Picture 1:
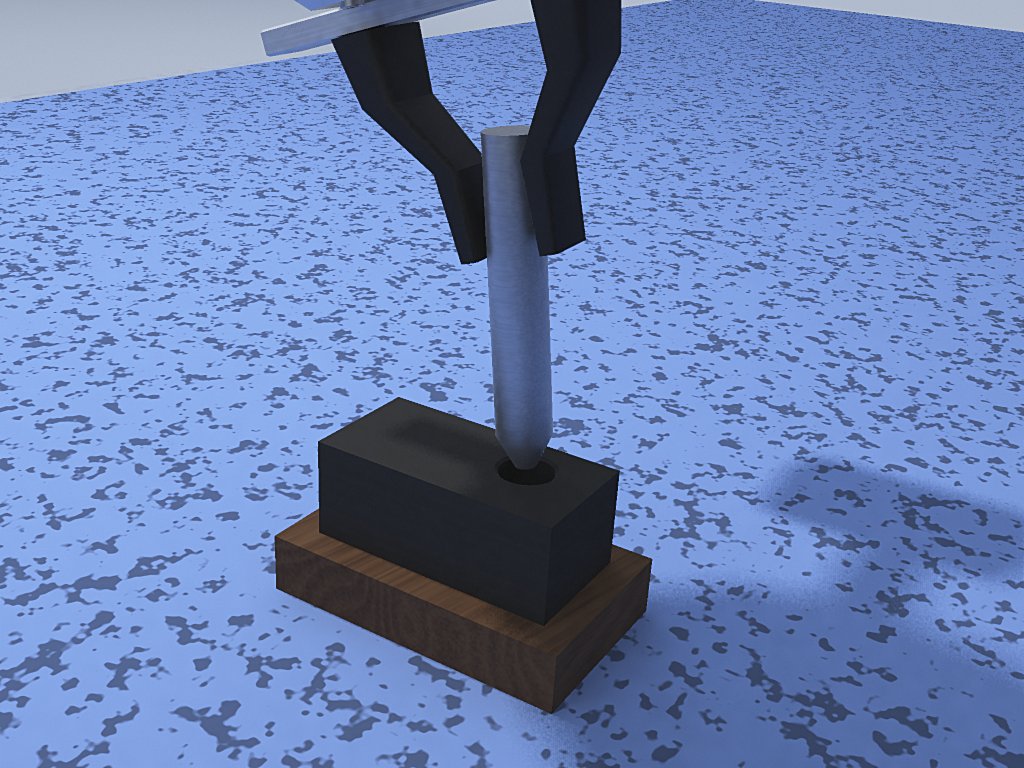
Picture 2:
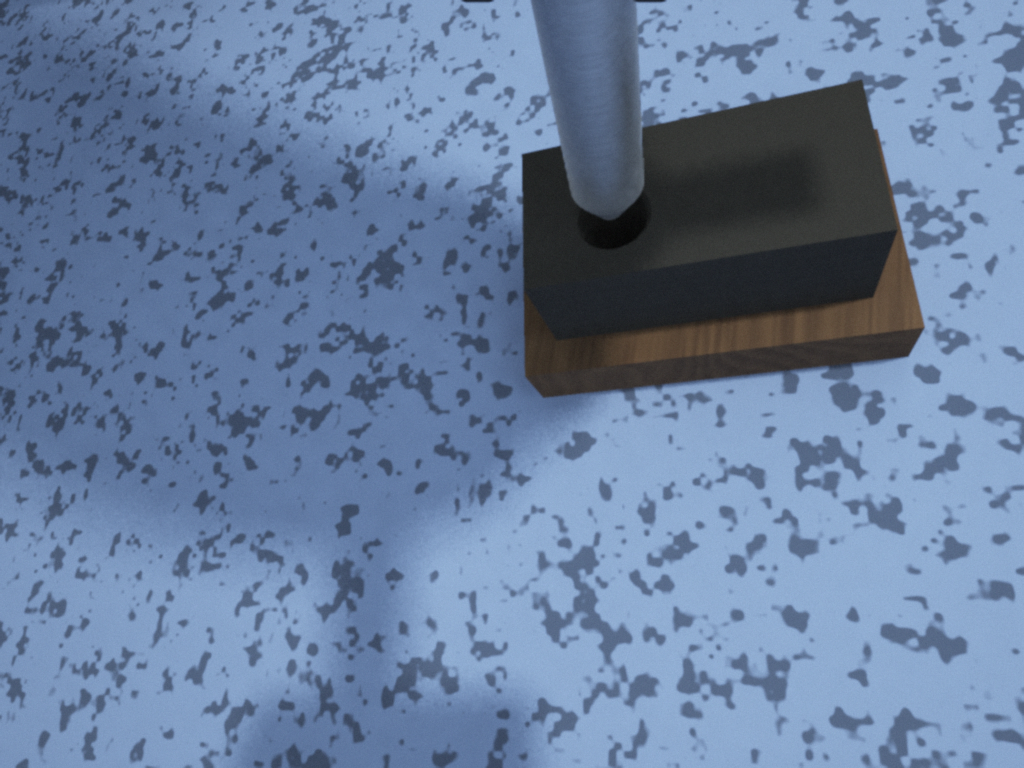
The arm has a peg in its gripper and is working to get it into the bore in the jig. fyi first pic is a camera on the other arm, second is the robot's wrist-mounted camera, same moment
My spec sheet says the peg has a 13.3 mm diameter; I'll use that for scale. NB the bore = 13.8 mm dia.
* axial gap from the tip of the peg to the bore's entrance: 1.5 mm
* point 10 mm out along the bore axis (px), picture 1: (529, 431)
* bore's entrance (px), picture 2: (611, 215)
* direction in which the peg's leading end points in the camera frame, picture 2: [0.20, 0.34, 0.92]

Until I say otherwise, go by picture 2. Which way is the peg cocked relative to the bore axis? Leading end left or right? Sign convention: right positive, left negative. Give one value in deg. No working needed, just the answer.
-6.2
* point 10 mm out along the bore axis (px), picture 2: (601, 185)
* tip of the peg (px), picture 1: (525, 464)
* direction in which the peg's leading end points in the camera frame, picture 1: [0.04, 0.93, 0.36]
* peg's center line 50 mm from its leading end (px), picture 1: (517, 257)
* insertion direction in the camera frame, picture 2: [0.31, 0.33, 0.89]
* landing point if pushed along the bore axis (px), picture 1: (525, 470)
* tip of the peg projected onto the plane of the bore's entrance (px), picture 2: (611, 212)
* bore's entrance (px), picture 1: (526, 469)
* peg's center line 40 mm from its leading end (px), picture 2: (588, 40)

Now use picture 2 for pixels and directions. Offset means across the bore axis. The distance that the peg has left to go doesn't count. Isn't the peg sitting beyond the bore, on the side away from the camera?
Yes

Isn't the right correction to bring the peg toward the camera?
Yes
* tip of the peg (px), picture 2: (609, 208)
